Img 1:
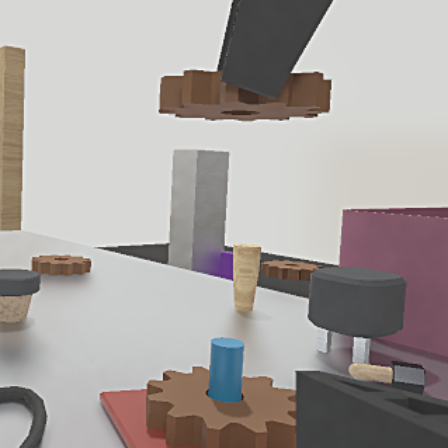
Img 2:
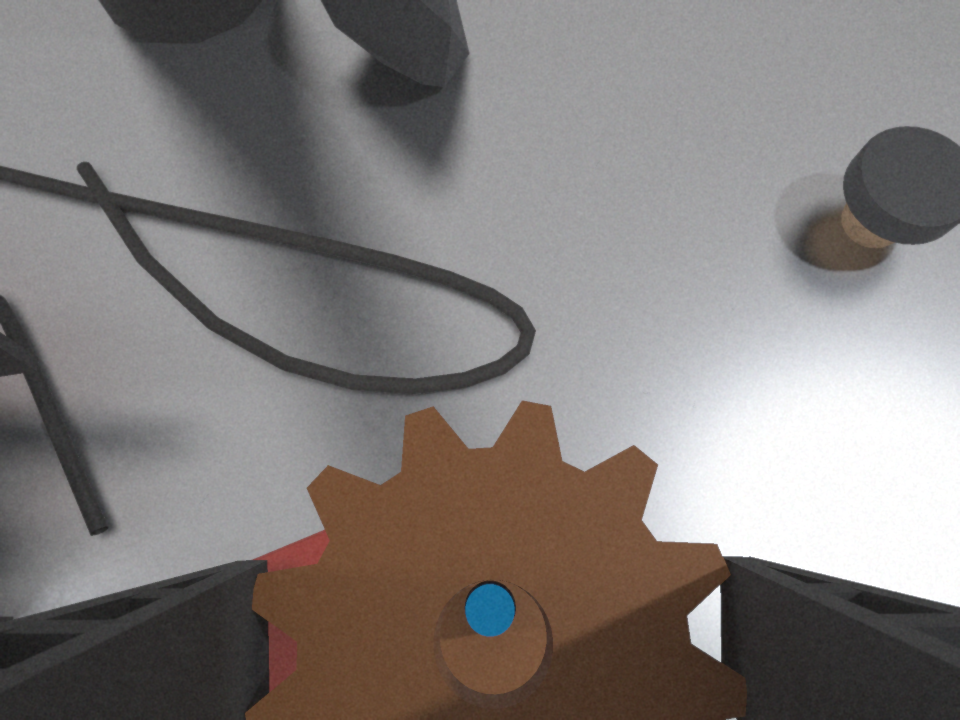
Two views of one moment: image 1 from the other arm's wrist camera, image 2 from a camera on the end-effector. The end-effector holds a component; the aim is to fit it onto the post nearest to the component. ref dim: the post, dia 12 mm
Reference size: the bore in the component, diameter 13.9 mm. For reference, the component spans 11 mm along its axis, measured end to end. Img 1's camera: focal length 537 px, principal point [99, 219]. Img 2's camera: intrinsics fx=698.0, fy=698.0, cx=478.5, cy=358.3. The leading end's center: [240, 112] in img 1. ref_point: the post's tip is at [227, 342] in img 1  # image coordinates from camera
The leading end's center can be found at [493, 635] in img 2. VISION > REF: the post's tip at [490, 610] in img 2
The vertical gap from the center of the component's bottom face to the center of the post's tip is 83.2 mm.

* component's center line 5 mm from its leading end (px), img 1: [241, 98]
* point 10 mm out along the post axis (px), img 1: [229, 315]
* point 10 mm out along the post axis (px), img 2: [489, 611]
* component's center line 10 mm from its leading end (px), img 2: [493, 642]
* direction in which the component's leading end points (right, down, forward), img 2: [0.02, 0.30, 0.95]
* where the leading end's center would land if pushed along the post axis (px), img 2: [493, 610]
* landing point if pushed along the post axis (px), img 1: [227, 341]

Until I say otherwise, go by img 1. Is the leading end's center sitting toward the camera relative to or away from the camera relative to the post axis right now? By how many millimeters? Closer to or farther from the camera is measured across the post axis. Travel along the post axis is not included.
away, 0.7 mm

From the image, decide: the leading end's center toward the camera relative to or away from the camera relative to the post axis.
away
